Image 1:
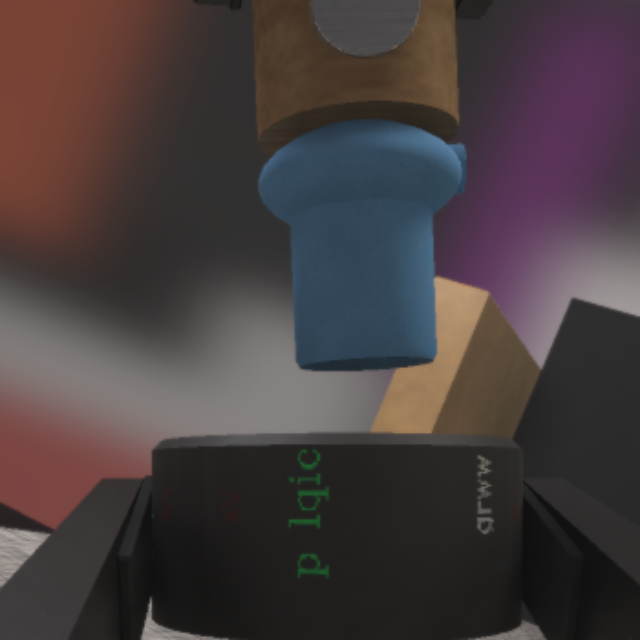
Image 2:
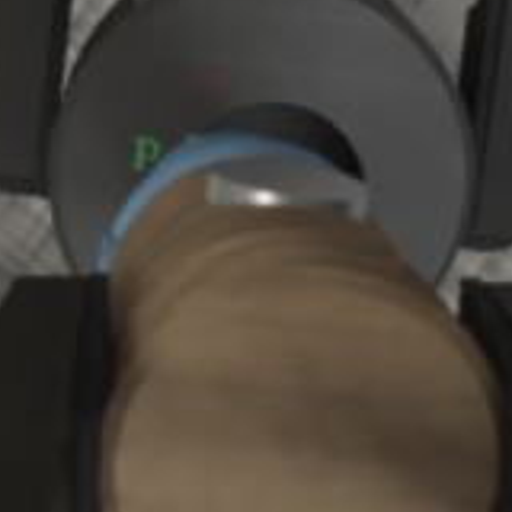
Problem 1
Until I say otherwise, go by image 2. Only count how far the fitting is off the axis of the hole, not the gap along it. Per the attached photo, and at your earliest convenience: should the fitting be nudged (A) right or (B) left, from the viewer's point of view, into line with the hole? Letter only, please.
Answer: A
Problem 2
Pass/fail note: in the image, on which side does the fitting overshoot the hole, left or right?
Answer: Left
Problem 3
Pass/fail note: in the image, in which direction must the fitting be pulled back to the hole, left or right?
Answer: Right
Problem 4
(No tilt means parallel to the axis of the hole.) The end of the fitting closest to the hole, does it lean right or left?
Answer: It leans left.
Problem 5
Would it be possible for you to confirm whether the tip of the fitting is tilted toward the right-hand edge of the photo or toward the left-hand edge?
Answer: It is tilted toward the left-hand edge.
